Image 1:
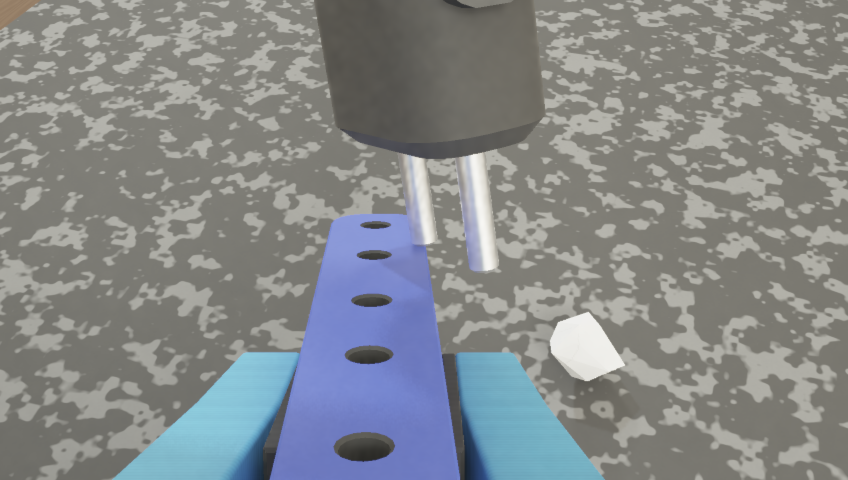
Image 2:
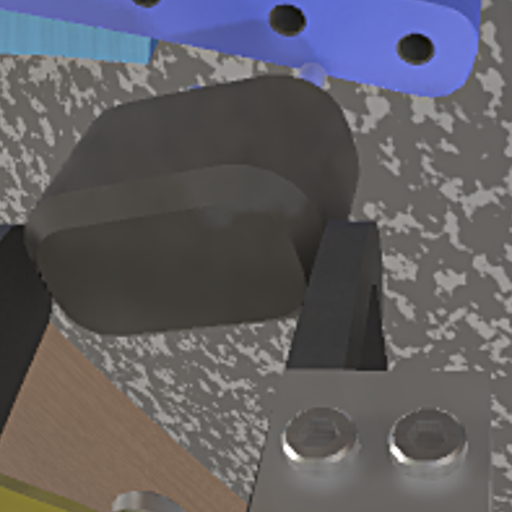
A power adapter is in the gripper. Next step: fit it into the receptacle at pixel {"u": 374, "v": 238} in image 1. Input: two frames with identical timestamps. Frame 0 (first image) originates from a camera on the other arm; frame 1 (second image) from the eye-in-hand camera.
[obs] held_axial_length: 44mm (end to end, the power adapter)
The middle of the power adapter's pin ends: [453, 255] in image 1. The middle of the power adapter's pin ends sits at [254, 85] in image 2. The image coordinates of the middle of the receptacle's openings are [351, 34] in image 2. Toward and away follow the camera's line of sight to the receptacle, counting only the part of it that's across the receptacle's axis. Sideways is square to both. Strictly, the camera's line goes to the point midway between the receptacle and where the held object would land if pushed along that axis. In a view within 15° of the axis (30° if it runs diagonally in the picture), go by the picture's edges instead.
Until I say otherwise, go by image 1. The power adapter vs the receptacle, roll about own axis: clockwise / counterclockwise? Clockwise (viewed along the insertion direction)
counterclockwise

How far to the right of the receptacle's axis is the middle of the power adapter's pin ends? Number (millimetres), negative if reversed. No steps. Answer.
13

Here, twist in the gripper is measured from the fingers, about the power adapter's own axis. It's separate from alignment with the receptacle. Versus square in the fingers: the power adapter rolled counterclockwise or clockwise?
counterclockwise

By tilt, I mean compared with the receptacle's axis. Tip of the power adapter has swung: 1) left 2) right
2

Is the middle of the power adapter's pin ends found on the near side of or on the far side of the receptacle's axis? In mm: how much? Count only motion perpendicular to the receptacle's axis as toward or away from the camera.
13 mm to the near side

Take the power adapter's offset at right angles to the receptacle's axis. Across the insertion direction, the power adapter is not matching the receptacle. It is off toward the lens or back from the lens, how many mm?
Toward the lens, 13 mm.

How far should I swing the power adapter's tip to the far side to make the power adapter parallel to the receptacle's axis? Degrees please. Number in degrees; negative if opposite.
-1
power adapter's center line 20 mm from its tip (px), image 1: [435, 128]
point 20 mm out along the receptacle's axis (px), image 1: [373, 120]
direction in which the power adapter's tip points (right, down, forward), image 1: [0.14, 0.95, 0.29]
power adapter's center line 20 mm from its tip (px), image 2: [219, 156]
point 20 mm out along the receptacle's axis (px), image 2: [327, 121]
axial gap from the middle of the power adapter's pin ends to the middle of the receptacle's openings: 1 mm
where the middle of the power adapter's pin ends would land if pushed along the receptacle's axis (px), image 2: [255, 81]
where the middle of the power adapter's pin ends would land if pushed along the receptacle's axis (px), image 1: [453, 260]
